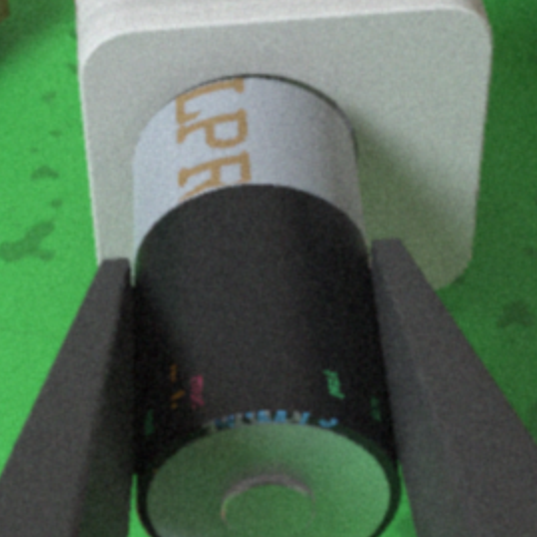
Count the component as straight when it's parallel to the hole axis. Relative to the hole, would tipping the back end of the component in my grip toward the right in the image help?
Yes
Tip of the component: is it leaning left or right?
Right.
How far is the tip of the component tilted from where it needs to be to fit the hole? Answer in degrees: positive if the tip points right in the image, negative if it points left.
+2°
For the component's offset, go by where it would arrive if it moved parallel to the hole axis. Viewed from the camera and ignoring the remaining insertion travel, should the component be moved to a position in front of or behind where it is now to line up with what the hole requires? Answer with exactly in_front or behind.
behind
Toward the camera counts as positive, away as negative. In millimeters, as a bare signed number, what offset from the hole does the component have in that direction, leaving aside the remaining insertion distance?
2
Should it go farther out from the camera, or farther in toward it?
Farther out from the camera, 2 mm.
